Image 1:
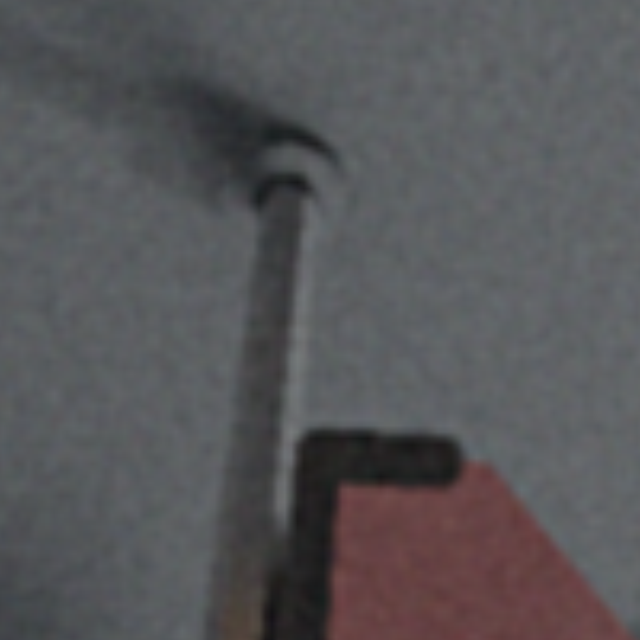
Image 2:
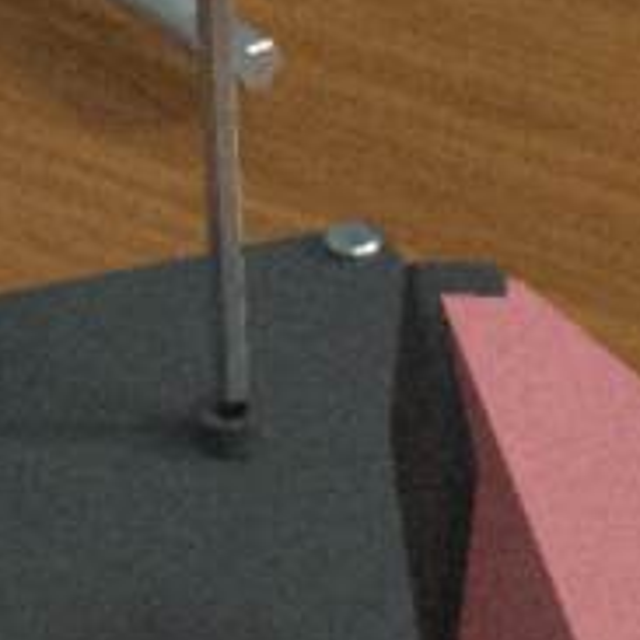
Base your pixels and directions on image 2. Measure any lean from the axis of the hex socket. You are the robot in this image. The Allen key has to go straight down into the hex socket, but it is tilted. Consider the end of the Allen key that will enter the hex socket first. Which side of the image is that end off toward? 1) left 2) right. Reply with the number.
2
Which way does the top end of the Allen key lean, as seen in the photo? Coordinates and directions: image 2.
Left
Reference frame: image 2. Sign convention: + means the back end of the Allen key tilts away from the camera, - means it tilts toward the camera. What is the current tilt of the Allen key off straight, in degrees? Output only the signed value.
-2.2
